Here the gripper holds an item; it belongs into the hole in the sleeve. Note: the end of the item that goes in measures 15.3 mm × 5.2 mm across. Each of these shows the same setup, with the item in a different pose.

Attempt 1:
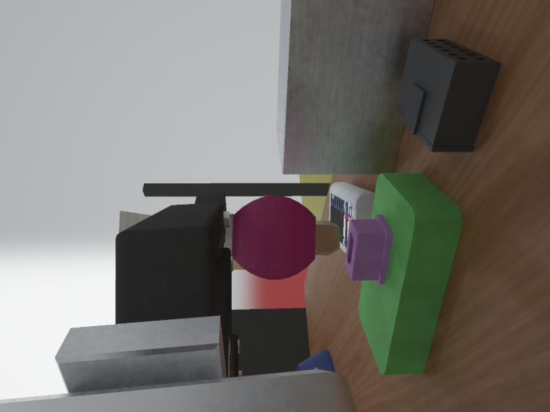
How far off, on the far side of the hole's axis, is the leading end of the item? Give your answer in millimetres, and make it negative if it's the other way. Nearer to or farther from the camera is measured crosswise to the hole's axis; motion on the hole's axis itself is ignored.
-3.0
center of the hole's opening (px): [350, 249]
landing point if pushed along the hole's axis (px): [351, 238]
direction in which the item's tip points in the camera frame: [1.00, 0.03, 0.09]
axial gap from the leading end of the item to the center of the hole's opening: 5.8 mm

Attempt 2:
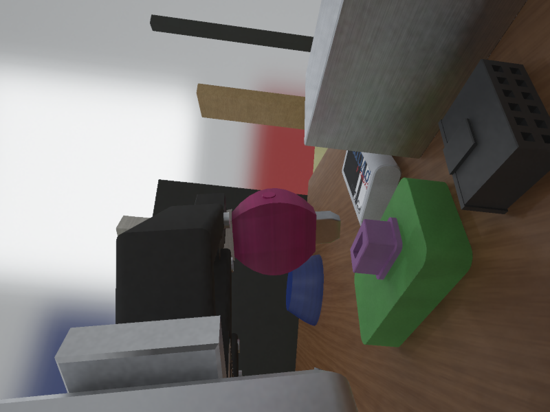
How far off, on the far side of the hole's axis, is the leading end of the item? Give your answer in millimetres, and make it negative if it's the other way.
-8.5
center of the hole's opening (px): [358, 246]
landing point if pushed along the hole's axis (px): [365, 230]
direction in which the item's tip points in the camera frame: [0.99, -0.06, 0.09]
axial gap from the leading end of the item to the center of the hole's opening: 11.7 mm

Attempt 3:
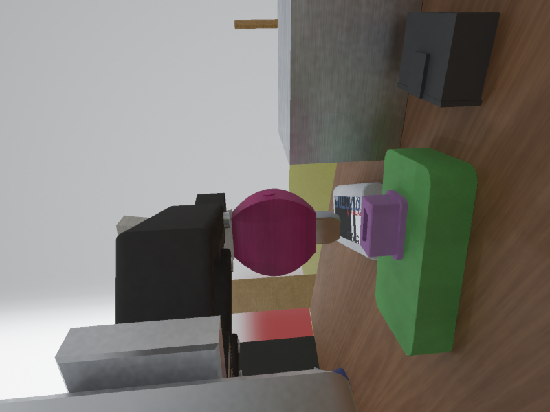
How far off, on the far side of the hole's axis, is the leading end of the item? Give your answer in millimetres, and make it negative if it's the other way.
-0.1
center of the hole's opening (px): [365, 226]
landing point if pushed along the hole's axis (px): [365, 226]
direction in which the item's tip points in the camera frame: [1.00, -0.06, 0.08]
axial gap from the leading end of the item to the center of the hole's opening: 11.7 mm

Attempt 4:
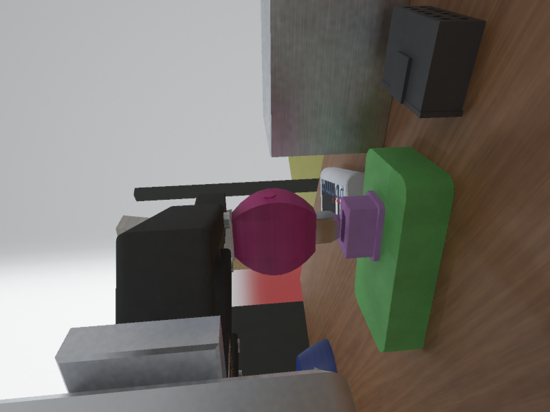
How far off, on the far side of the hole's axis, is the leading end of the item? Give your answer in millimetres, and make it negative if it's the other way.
0.0
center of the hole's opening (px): [343, 227]
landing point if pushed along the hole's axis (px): [343, 227]
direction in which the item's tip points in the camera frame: [0.99, -0.06, 0.09]
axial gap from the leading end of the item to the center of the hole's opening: 1.8 mm

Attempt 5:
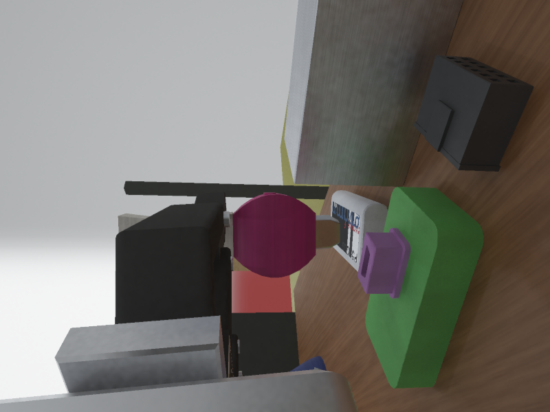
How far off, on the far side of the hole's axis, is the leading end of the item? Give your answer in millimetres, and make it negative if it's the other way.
-1.5
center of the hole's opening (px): [365, 262]
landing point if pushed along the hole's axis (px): [366, 232]
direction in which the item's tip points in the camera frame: [0.99, -0.01, 0.11]
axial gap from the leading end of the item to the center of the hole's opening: 12.5 mm

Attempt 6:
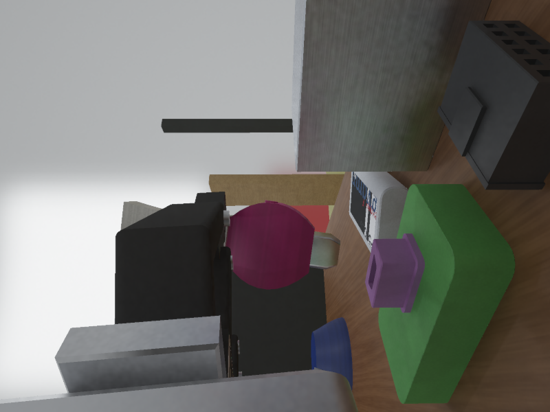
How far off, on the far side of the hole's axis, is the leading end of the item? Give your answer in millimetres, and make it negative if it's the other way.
9.2
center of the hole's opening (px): [372, 273]
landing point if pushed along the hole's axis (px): [366, 253]
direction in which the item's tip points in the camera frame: [0.99, 0.14, -0.10]
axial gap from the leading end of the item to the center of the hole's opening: 11.3 mm

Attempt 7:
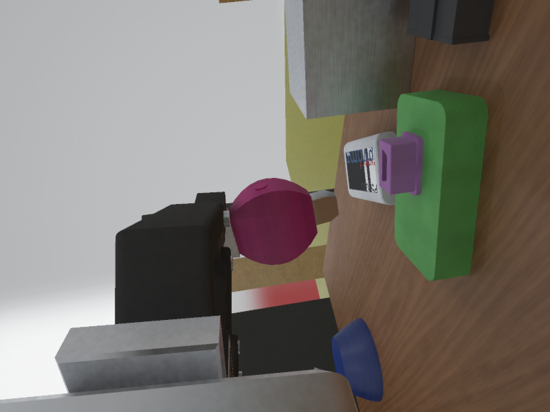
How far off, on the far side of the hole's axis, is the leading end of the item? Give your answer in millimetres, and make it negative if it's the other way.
-13.0
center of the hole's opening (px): [384, 166]
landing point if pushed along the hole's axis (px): [399, 195]
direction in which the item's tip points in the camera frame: [0.96, -0.26, 0.08]
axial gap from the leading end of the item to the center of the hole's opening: 28.6 mm

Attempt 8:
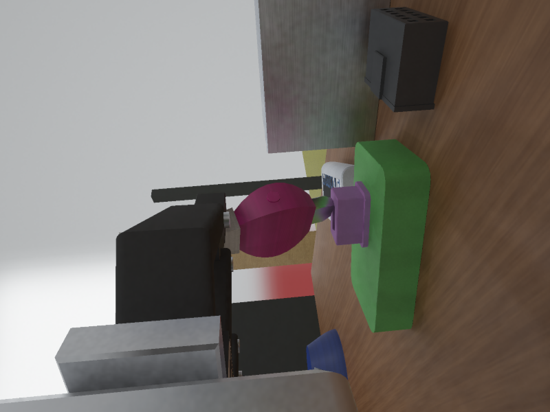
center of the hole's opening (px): [333, 216]
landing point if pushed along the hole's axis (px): [333, 207]
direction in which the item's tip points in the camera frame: [0.93, -0.21, 0.30]
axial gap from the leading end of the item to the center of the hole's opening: 1.1 mm
